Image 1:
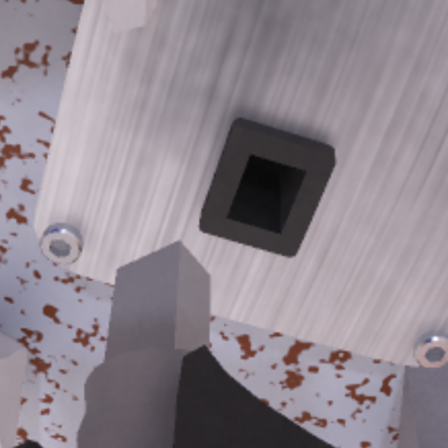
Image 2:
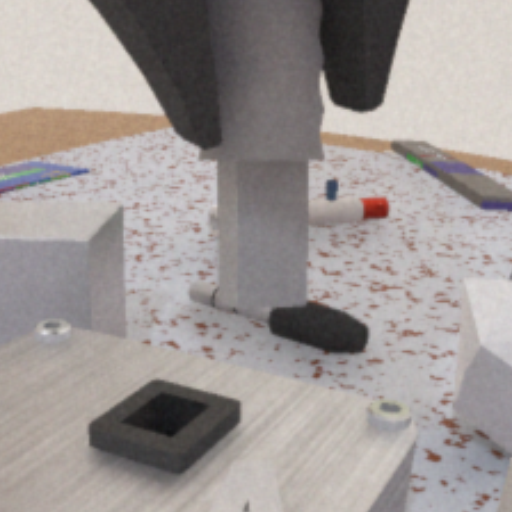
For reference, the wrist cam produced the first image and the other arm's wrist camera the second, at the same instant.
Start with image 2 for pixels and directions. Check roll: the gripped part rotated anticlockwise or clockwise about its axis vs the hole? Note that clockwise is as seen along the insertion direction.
clockwise
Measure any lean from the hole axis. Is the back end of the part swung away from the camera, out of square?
Yes
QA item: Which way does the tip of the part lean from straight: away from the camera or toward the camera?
The tip leans 10° toward the camera.
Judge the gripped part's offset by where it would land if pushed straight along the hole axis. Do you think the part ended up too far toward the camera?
Yes
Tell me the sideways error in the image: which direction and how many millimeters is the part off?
Right, 13.0 mm
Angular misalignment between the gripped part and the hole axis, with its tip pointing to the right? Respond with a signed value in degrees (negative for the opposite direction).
+1
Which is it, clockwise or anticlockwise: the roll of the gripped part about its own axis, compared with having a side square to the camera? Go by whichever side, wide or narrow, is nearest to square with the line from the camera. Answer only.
anticlockwise
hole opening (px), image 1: [266, 195]
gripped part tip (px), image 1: [163, 270]
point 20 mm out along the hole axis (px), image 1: [264, 275]
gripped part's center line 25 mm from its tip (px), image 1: [150, 431]
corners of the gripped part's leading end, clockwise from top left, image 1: [119, 267], [179, 239], [208, 273], [149, 298]
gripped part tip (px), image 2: [262, 303]
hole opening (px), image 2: [166, 413]
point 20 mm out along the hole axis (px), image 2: [165, 282]
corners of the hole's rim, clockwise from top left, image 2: [119, 422], [161, 391], [211, 405], [171, 437]
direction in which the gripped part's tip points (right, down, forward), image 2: [0.02, 0.95, 0.30]
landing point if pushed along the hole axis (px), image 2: [257, 418]
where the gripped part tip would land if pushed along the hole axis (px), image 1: [177, 201]
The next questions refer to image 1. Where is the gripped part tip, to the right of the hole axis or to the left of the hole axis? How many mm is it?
left, 12.8 mm
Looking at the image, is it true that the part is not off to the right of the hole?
Yes
